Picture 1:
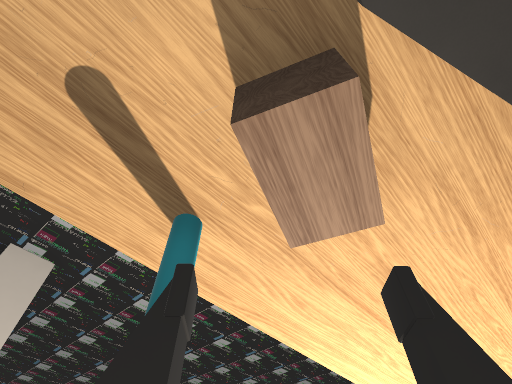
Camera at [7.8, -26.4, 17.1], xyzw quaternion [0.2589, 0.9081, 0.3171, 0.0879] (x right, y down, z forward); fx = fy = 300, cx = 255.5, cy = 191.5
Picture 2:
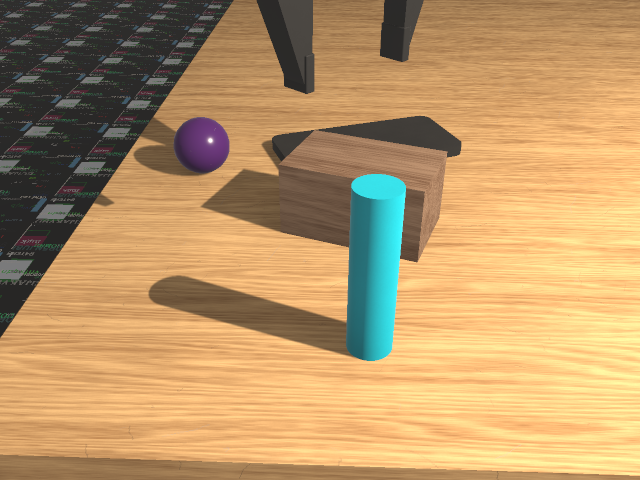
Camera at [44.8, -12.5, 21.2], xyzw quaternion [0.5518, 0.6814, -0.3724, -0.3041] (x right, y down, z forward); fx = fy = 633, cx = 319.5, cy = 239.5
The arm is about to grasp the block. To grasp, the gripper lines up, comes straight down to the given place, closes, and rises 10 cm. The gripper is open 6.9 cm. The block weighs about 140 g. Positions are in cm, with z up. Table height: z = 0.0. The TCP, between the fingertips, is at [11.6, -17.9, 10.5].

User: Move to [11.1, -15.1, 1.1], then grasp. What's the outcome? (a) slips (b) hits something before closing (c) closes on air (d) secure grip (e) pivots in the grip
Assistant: b

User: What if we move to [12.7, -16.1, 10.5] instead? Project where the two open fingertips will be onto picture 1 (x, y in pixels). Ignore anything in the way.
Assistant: [201, 308] and [371, 310]

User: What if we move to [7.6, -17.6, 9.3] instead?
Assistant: [294, 218] and [486, 221]

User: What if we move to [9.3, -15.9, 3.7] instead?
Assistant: [270, 178] and [395, 180]

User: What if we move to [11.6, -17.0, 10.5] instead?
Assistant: [210, 289] and [392, 291]

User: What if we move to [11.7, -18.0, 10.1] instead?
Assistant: [193, 268] and [377, 270]

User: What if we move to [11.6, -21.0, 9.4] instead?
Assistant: [143, 203] and [348, 206]

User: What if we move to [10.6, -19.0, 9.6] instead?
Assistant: [202, 231] and [394, 233]
